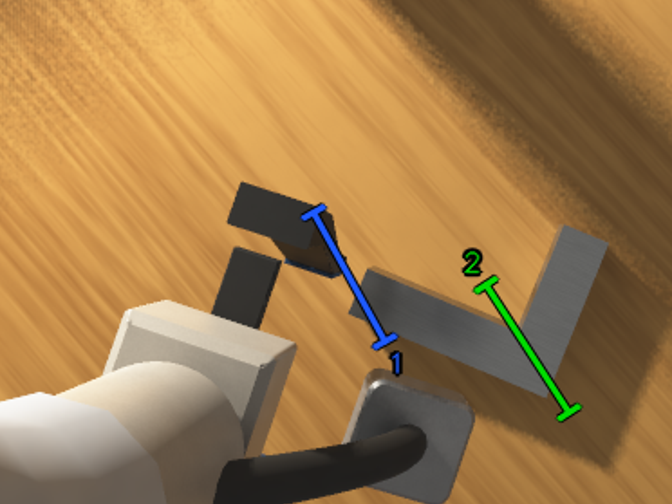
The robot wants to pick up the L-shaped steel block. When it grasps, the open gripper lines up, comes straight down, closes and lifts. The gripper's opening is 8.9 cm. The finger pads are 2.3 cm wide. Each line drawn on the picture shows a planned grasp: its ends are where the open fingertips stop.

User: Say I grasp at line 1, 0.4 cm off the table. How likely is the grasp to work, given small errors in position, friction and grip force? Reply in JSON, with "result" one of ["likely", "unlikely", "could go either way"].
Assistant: {"result": "unlikely"}
